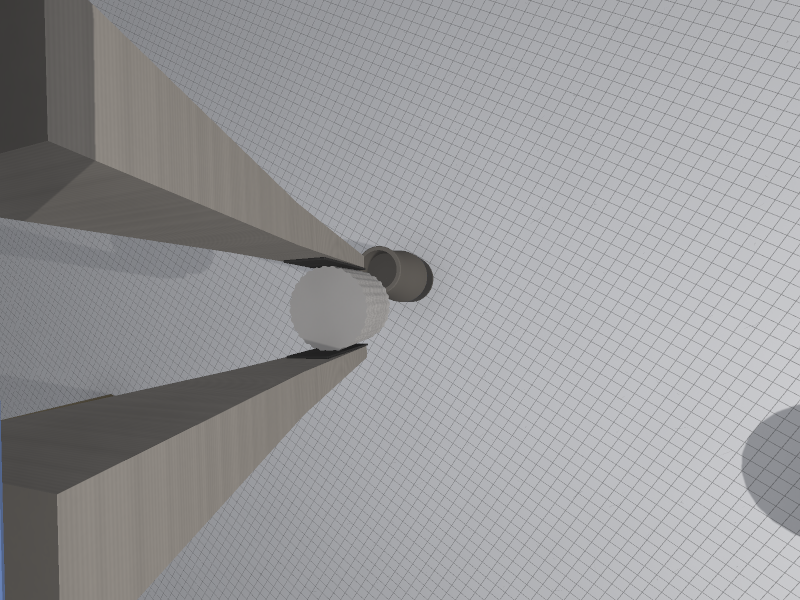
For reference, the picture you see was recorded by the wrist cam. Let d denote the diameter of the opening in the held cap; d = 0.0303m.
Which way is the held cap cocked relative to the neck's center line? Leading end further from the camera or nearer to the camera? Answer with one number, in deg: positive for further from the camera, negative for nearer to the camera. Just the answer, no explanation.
2
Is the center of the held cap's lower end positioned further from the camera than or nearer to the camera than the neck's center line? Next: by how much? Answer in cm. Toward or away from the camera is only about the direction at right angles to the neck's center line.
0.37 cm nearer
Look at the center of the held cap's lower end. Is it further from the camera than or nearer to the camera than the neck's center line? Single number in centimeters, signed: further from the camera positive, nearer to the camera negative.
-0.37
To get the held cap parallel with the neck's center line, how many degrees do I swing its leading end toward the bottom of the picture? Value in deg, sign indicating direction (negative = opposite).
2
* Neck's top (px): [377, 269]
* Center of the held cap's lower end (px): [356, 305]
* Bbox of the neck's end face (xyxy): [356, 246, 399, 292]
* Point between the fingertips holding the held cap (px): [350, 307]
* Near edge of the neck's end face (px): [399, 272]
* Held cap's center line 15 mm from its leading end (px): [343, 307]
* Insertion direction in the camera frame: [0.26, 0.00, 0.96]
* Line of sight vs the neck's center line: 22°
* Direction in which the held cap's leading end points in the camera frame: [0.24, -0.03, 0.97]
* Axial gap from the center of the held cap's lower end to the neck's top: 3.11 cm
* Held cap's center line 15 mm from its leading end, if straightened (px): [342, 306]
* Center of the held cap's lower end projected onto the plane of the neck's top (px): [379, 305]
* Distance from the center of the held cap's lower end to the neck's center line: 2.12 cm
